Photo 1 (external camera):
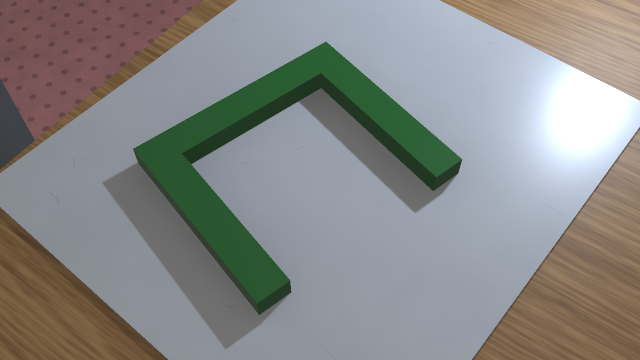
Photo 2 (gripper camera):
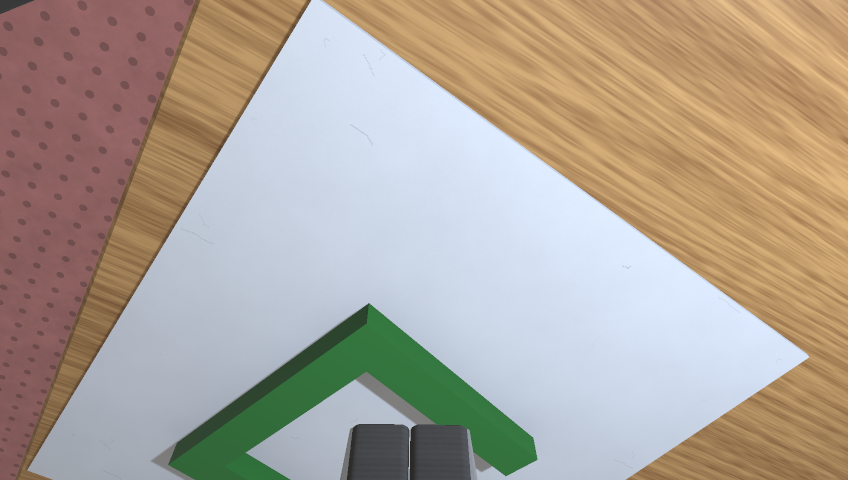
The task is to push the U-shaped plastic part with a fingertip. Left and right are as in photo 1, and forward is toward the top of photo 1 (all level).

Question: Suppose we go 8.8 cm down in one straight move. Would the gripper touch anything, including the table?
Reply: No.
